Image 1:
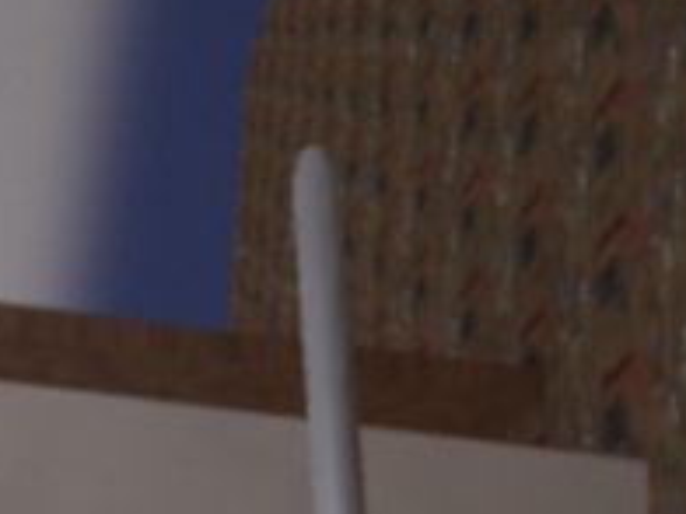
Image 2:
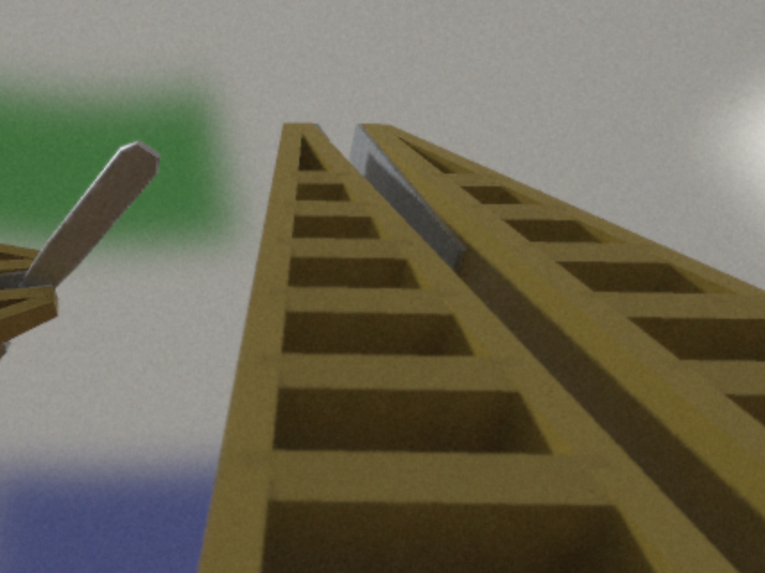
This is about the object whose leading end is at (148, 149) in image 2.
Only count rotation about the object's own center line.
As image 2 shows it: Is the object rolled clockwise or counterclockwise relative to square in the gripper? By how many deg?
19° clockwise

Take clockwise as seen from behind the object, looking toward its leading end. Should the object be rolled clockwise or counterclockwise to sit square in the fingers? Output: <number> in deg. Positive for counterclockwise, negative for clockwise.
-19

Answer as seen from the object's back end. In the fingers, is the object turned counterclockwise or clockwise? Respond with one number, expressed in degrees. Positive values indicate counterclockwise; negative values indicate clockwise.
19
